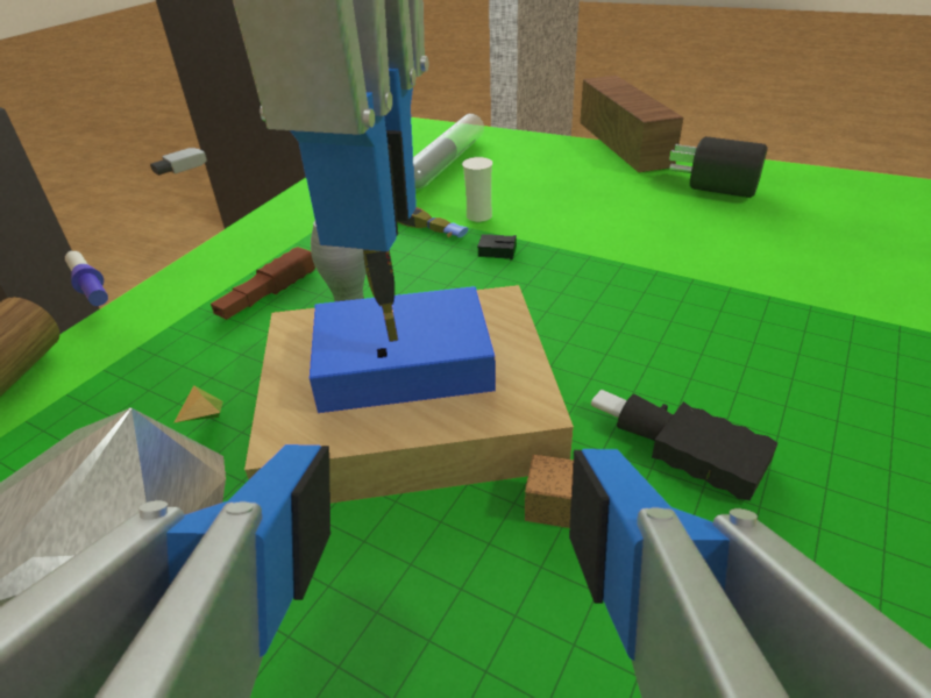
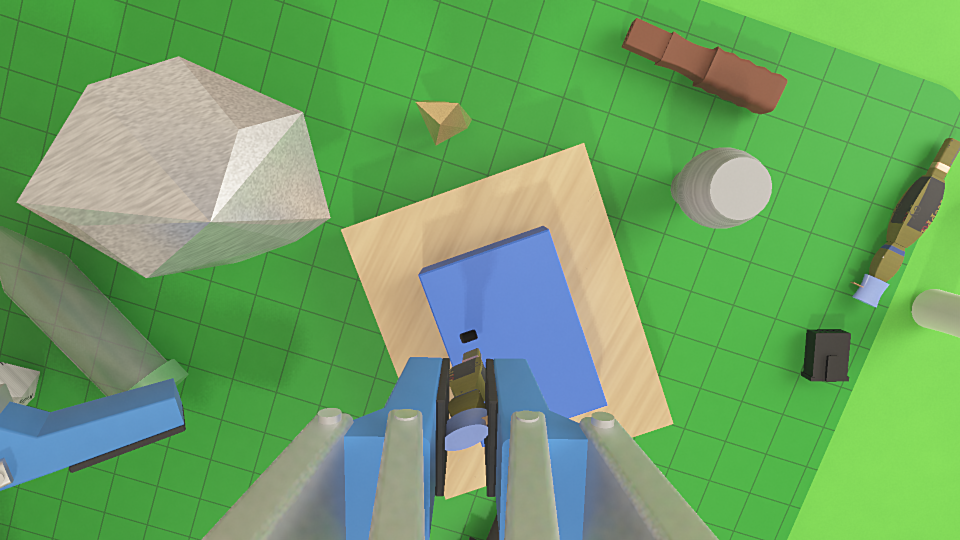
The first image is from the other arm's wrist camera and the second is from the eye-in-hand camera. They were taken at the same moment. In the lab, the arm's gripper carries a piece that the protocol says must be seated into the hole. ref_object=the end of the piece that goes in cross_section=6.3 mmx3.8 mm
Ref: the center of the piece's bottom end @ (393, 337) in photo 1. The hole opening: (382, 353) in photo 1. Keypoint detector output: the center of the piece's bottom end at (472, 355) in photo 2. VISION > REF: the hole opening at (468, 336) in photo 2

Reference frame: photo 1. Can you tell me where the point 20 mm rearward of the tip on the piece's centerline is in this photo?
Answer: (384, 294)

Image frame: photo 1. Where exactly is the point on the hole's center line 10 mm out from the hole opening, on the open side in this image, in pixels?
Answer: (378, 332)

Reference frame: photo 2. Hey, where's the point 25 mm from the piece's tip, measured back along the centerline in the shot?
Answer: (470, 374)

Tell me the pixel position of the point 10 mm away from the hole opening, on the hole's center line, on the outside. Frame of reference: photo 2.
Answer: (468, 343)

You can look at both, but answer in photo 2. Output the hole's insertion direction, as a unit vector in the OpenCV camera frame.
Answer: [-0.01, -0.15, 0.99]

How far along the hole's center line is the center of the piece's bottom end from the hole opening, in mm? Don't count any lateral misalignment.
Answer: 7.3 mm

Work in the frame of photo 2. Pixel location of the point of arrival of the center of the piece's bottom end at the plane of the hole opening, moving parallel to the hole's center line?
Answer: (472, 349)

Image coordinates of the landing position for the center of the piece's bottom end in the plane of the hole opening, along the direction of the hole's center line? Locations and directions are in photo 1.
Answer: (395, 351)

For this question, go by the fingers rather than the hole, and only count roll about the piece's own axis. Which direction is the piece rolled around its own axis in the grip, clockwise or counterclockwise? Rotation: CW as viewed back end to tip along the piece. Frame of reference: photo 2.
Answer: Counterclockwise

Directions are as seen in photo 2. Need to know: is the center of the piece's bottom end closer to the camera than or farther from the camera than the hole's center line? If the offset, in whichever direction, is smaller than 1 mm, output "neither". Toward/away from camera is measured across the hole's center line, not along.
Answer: Farther

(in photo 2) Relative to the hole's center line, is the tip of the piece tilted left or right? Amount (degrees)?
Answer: 1° right

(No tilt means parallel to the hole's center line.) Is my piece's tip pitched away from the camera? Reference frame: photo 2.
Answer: Yes.

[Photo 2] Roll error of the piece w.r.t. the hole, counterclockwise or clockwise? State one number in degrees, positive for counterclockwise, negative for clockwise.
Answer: +2
